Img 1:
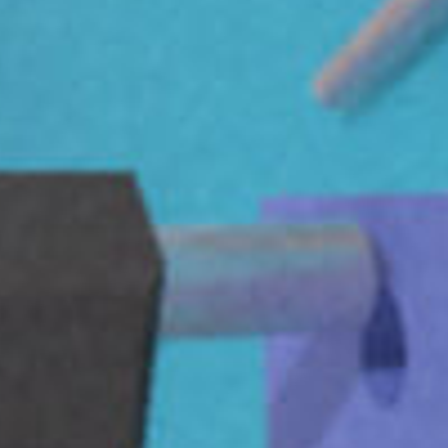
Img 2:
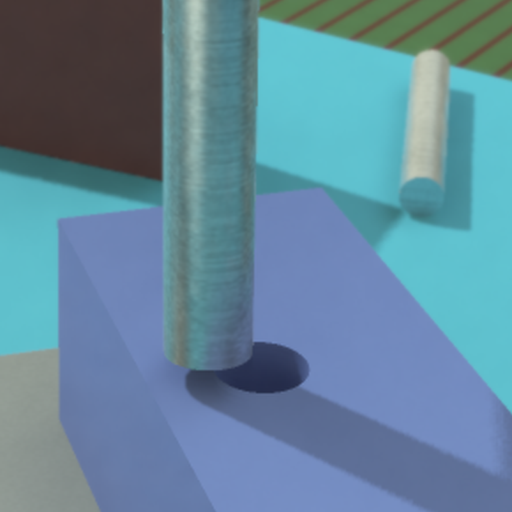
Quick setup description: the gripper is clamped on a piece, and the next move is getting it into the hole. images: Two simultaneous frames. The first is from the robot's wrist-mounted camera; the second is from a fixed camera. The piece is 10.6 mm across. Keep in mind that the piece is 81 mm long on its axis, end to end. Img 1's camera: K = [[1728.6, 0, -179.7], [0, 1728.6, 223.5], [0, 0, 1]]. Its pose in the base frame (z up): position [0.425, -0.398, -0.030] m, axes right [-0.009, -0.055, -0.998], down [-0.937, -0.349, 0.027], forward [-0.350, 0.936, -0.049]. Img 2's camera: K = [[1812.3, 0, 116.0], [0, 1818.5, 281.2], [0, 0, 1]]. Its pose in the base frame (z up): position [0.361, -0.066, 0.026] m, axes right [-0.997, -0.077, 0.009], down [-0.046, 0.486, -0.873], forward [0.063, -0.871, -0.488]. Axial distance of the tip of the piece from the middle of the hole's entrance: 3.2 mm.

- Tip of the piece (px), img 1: [348, 276]
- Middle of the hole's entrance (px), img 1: [382, 347]
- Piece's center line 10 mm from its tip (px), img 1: [247, 280]
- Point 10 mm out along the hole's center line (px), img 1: [277, 350]
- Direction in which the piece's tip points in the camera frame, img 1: [0.99, -0.04, 0.16]
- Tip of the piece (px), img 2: [208, 351]
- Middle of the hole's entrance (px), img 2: [261, 367]
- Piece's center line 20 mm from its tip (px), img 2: [209, 193]
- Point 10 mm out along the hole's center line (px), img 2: [265, 295]
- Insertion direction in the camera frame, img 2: [-0.01, 0.87, 0.49]
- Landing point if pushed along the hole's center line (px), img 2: [207, 373]
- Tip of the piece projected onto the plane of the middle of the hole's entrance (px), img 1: [381, 275]
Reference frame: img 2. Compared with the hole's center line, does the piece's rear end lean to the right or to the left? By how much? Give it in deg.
Left, 2 deg
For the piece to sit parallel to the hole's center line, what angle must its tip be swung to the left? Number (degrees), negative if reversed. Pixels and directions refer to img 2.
2
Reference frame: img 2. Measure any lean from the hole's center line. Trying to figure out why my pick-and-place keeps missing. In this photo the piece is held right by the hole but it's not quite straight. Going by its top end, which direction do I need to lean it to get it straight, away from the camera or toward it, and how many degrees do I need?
Toward the camera, 6°
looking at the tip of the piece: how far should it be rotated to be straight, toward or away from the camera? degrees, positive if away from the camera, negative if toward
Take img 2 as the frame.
+6°
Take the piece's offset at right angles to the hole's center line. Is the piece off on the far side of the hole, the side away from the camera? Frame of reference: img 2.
No
